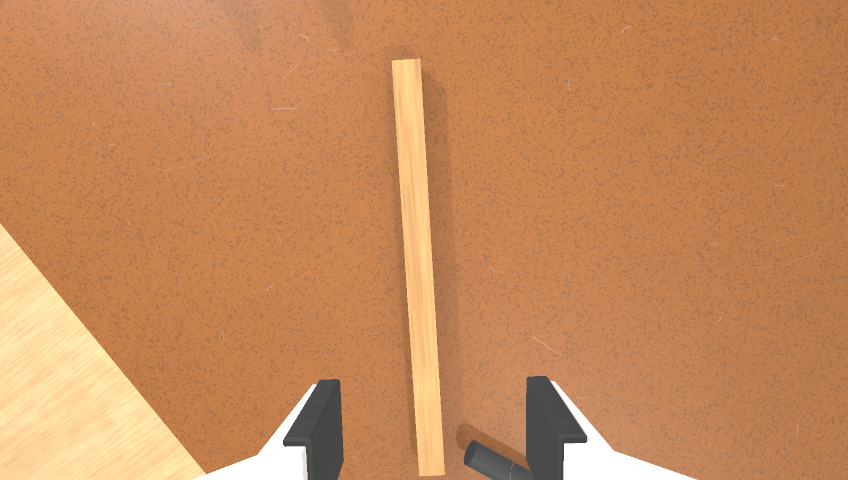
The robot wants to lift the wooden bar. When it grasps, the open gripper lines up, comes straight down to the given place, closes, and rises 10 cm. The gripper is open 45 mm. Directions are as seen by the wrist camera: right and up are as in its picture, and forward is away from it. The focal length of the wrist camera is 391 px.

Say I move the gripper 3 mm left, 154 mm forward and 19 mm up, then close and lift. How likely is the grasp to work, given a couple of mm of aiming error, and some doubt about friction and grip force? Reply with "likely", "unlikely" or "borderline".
likely

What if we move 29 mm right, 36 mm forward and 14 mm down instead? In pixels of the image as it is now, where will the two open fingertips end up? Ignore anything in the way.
(450, 413) and (584, 411)

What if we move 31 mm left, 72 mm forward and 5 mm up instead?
(304, 331) and (408, 330)

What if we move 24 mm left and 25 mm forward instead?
(281, 383) and (426, 381)

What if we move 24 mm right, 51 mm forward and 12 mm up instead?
(433, 326) and (553, 324)

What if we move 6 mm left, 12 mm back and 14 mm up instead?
(304, 378) and (512, 375)

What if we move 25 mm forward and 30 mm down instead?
(359, 479) and (504, 477)

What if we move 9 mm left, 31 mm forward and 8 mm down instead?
(334, 402) and (472, 400)
